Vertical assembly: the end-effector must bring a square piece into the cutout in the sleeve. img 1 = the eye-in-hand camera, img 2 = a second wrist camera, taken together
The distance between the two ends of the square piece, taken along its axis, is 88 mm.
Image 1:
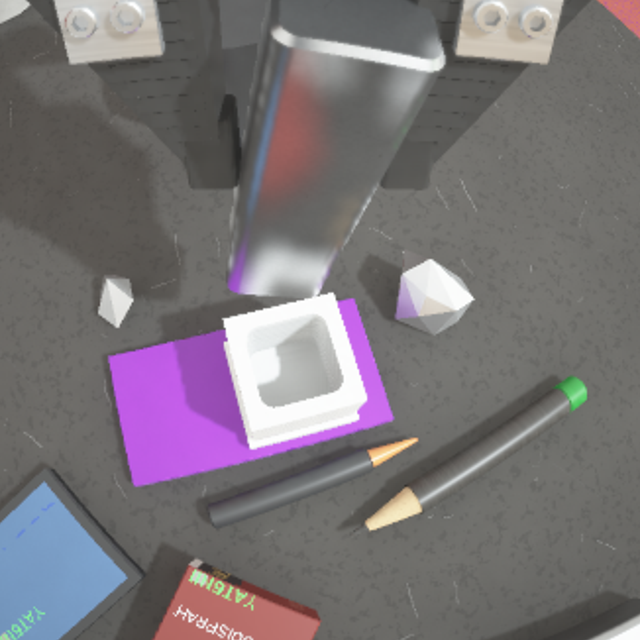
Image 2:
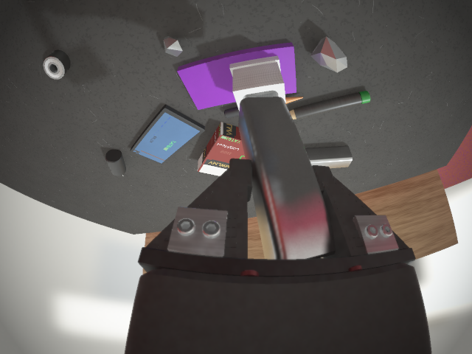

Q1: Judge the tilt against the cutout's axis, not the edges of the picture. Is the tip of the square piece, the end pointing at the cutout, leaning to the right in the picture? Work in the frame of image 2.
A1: No

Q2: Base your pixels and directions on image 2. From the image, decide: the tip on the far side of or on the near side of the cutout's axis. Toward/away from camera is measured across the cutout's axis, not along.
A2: Near side

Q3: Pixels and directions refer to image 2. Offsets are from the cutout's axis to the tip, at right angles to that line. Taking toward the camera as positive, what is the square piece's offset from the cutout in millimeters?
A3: 23.4 mm

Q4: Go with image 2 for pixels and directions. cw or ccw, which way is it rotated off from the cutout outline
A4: cw

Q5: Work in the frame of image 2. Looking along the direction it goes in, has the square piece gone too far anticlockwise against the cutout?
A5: No
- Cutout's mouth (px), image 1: (294, 359)
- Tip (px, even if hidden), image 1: (273, 255)
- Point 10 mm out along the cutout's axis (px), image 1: (295, 351)
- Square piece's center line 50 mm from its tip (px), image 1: (309, 145)
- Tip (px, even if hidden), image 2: (260, 112)
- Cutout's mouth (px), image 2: (262, 105)
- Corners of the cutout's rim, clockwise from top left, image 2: (241, 95), (277, 89), (280, 114), (248, 119)
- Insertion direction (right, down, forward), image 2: [-0.02, -0.89, 0.46]
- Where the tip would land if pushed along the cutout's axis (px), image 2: (255, 82)
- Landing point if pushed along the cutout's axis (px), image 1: (272, 295)

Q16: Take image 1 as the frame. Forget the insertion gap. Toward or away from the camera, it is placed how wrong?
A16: Too far away from the camera

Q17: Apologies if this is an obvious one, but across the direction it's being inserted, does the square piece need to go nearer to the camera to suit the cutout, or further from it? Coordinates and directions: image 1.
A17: nearer
